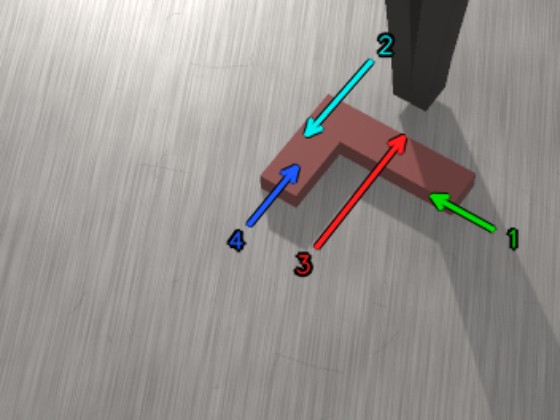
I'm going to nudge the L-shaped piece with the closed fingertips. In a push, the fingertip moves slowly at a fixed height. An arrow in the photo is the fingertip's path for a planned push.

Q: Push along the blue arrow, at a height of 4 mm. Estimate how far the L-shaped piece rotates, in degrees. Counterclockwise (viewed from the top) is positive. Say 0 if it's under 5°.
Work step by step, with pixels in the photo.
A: The push goes from [249, 224] to [296, 167].
In the photo, it goes mostly up.
The center of mass is at [361, 157].
The push's line passes left of the center of mass.
Pushing up, left of the center of mass, turns it clockwise.
Answer: -12
